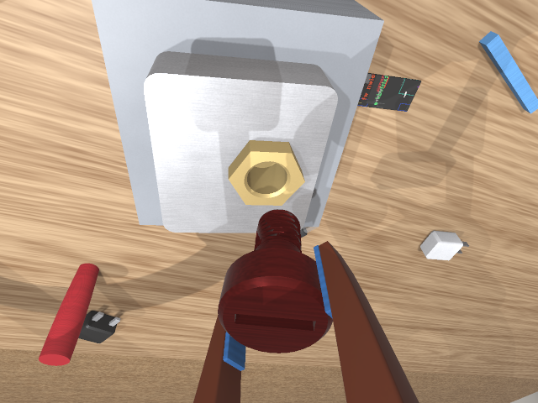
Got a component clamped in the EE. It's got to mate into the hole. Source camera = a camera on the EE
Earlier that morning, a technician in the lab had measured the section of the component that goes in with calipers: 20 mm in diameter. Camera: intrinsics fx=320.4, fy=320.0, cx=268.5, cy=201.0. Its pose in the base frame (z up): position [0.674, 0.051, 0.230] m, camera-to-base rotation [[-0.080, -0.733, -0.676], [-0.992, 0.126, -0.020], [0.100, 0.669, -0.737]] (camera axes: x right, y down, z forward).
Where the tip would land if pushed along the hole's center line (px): (271, 183)
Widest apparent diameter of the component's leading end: 39 px
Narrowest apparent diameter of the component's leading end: 31 px

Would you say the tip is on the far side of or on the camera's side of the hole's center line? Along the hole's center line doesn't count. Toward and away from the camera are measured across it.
Far side

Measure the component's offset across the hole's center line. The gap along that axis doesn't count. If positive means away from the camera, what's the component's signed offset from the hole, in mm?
+2.3 mm

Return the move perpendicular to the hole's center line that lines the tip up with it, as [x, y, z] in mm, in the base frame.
[2.2, 2.1, 0.0]

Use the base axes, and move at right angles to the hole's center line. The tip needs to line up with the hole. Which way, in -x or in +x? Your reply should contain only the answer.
+x
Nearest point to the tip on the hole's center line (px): (274, 223)

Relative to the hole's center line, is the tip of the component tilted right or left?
Right

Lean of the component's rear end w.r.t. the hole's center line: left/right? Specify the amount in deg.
7° left

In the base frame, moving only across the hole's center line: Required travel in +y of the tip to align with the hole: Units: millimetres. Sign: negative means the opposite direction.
2.1
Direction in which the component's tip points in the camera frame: [0.05, -0.54, 0.84]

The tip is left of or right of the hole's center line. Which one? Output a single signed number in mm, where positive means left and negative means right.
-2.0

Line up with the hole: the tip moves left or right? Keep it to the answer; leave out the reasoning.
Left

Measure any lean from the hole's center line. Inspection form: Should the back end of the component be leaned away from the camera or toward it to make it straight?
The back end should be leaned 11° away from the camera.

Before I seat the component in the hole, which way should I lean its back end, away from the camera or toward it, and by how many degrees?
Away from the camera, by 11 degrees.
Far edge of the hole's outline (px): (270, 195)
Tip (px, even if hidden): (278, 225)
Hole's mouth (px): (267, 180)
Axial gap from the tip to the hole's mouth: 31.3 mm
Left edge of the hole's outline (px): (247, 183)
